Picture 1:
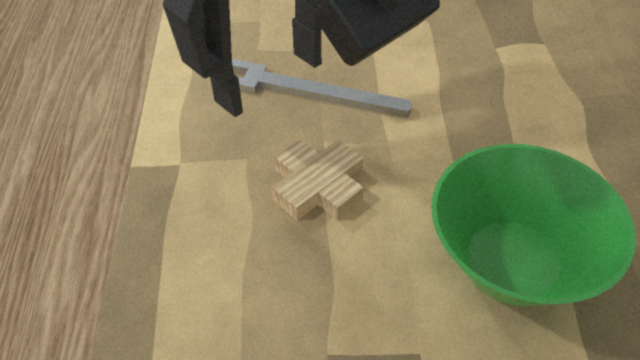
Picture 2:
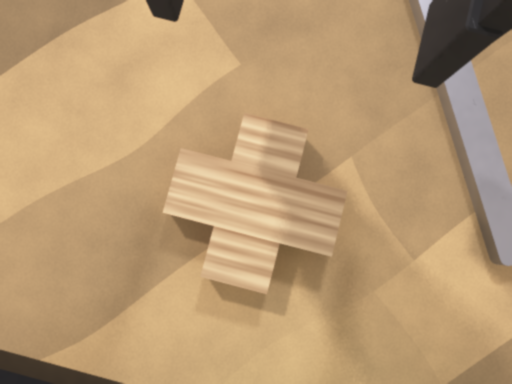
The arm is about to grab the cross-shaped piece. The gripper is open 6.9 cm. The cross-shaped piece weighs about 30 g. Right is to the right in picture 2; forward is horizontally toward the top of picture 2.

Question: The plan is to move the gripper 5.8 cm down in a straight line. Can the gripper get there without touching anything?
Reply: Yes.
